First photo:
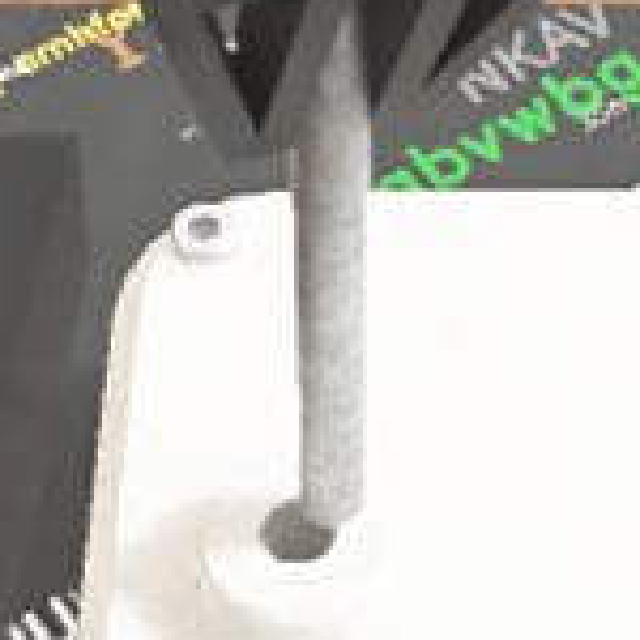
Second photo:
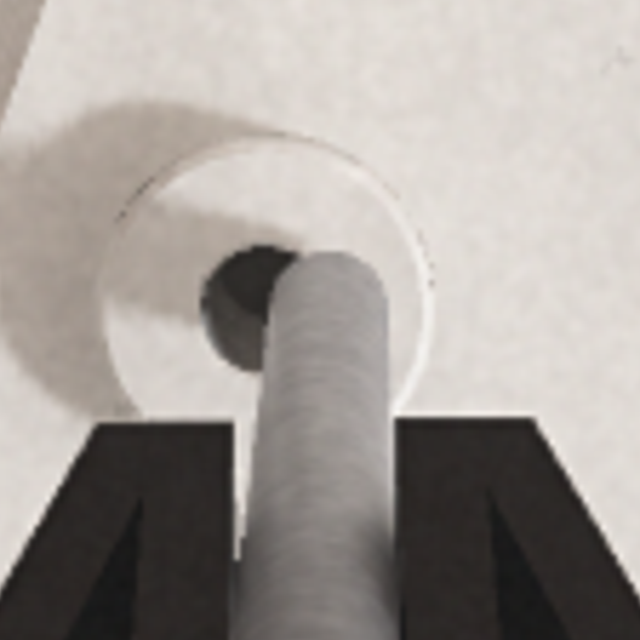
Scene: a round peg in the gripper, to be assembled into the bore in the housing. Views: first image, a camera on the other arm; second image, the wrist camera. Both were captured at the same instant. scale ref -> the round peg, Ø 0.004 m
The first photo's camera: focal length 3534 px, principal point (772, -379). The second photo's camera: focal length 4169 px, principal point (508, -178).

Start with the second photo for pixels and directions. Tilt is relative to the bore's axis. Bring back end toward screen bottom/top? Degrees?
Toward screen top, 4°
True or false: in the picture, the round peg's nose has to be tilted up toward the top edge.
False
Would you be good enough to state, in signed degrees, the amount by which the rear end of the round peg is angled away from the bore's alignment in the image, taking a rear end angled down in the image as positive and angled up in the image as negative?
+4°
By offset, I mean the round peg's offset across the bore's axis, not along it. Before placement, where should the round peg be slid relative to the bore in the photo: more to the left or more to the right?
It should be slid more to the left.
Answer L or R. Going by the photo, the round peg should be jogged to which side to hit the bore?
L
